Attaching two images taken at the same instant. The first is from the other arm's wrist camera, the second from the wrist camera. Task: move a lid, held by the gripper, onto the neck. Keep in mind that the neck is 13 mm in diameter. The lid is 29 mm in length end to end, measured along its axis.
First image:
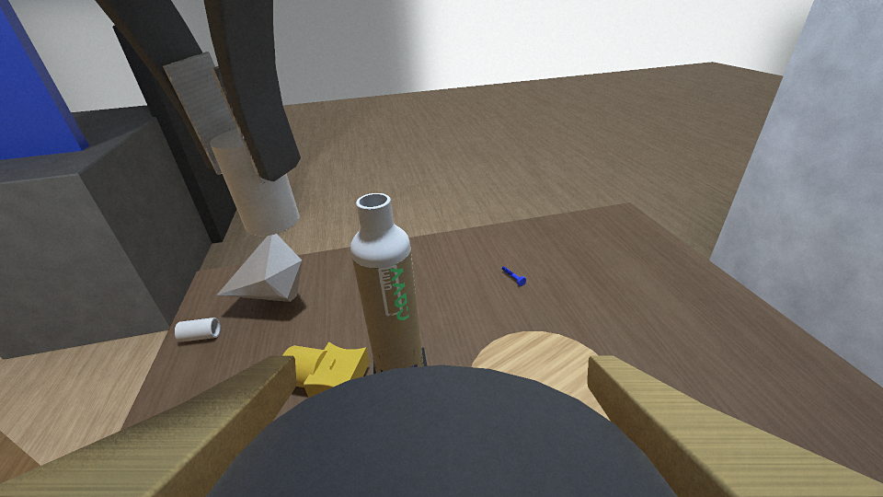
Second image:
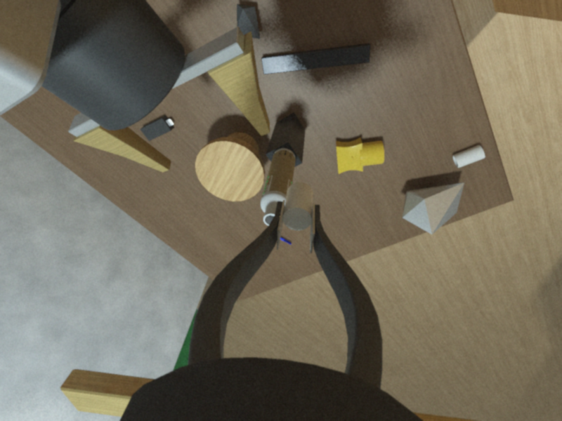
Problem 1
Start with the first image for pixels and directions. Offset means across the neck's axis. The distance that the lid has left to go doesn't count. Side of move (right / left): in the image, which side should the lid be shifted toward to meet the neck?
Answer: Right
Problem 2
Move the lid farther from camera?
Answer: Yes
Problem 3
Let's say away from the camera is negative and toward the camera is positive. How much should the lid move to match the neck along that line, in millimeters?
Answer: -7.1 mm
